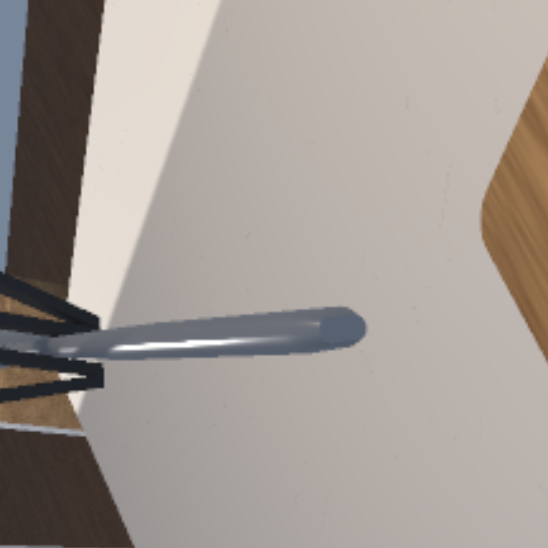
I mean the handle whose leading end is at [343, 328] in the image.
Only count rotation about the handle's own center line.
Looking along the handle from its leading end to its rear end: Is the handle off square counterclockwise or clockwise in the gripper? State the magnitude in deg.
17° counterclockwise
